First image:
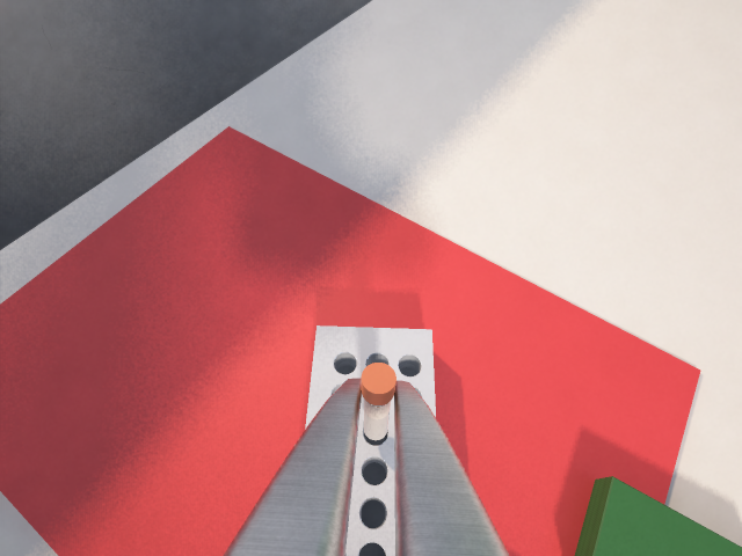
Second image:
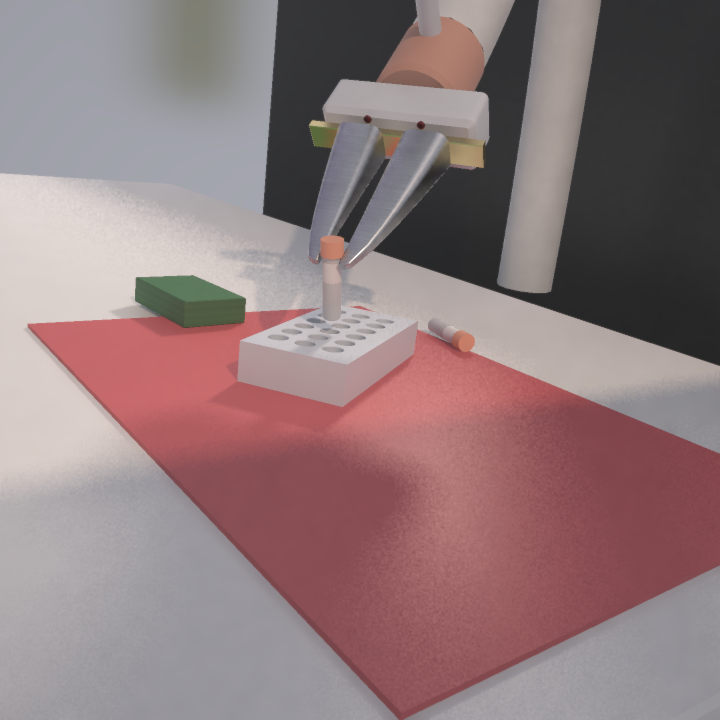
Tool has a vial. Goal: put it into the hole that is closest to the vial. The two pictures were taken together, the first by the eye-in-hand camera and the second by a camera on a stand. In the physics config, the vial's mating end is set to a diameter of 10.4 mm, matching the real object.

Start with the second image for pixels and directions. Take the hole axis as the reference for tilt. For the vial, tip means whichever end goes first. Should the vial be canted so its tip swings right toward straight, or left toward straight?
Left
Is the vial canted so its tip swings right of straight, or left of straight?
Right
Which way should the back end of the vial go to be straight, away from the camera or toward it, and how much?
Away from the camera, 10.7 degrees.
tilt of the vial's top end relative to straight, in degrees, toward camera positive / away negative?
+10.7°
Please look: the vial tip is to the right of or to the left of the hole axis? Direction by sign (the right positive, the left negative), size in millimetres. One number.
0.3
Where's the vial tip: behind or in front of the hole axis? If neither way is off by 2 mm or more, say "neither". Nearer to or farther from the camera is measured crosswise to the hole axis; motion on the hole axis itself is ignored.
neither
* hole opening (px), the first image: x=375, y=432
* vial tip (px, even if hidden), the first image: x=375, y=429
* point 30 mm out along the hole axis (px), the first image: x=376, y=417
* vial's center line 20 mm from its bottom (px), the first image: x=376, y=409
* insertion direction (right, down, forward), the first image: [0.00, 0.51, 0.86]
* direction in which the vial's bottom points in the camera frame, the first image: [-0.02, 0.68, 0.74]
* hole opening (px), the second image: x=329, y=331
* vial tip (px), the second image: x=331, y=317
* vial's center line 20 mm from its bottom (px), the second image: x=331, y=284
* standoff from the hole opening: 8.0 mm
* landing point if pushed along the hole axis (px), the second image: x=330, y=331
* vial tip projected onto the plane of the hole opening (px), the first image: x=375, y=432
